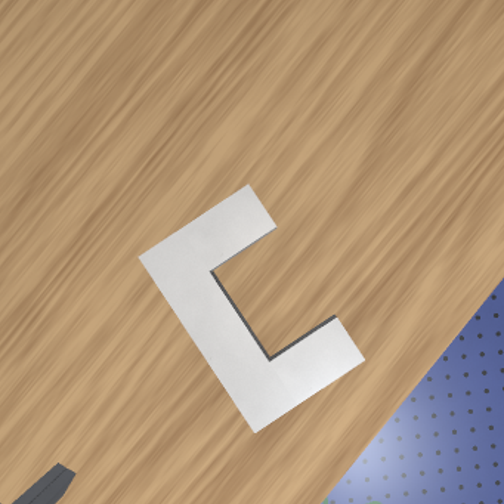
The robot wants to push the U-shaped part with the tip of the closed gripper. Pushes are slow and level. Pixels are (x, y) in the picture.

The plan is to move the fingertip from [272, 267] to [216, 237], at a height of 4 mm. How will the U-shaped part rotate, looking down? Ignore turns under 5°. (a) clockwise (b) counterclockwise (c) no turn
b
